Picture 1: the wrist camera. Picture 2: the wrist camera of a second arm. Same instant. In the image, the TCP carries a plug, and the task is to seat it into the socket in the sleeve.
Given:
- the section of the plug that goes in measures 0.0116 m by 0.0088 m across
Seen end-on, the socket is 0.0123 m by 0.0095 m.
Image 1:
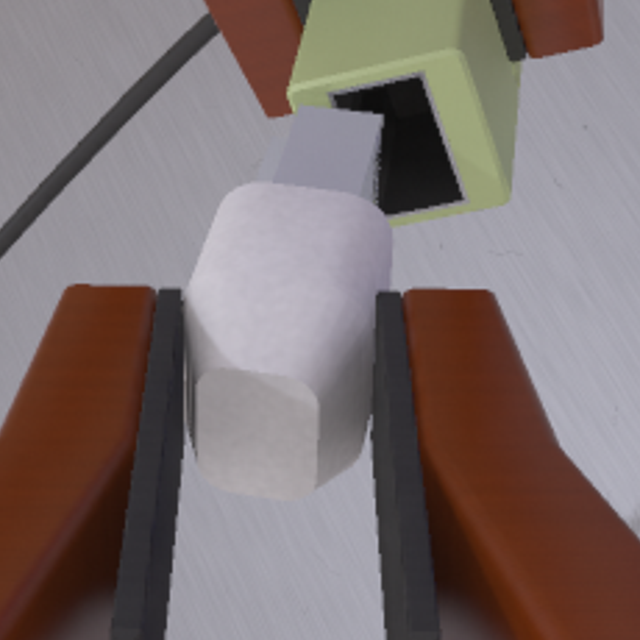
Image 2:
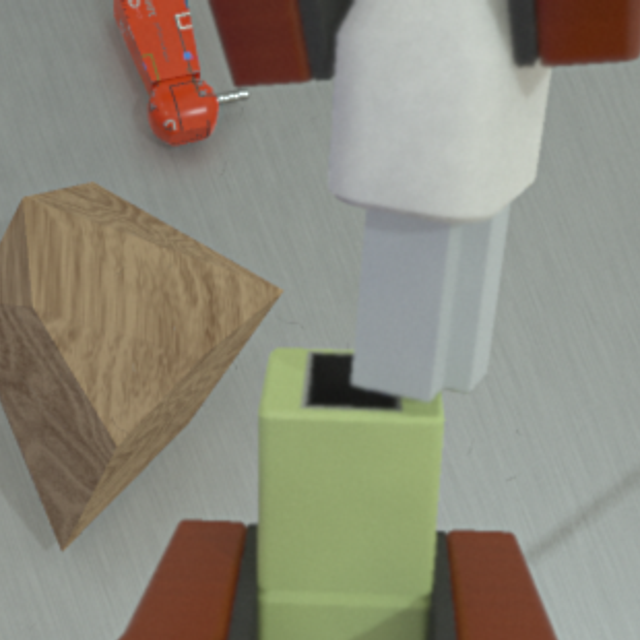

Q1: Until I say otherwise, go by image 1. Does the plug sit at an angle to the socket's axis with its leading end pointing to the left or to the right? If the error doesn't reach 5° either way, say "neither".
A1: neither
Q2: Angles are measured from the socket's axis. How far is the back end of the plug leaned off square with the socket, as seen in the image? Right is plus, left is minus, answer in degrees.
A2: -3°
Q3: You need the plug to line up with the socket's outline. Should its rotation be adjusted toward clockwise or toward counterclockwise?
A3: It should be adjusted toward counterclockwise.
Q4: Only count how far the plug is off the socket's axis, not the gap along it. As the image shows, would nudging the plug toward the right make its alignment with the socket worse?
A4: No
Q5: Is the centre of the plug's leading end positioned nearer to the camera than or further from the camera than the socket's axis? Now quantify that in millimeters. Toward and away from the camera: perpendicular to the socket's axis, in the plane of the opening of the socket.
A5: 2.4 mm further
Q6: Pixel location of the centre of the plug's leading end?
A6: (338, 168)
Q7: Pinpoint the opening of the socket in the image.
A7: (399, 148)
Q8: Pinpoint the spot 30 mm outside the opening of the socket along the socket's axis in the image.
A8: (356, 398)
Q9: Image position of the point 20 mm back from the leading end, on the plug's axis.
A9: (291, 322)
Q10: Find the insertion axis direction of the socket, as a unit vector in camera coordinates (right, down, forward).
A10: [0.15, -0.62, 0.77]
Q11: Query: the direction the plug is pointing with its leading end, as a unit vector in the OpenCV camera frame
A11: [0.20, -0.61, 0.77]
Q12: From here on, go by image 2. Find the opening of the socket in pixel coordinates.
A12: (352, 380)
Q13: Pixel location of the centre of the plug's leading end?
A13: (414, 371)
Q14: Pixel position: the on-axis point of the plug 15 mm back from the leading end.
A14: (434, 189)
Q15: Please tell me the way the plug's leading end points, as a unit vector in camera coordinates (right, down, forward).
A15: [-0.07, 0.86, 0.51]
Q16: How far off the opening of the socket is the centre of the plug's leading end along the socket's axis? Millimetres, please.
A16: 1.0 mm
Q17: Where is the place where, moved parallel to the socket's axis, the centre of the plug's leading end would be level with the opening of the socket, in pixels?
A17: (413, 382)
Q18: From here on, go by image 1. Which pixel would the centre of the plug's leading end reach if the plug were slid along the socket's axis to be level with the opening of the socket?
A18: (340, 161)
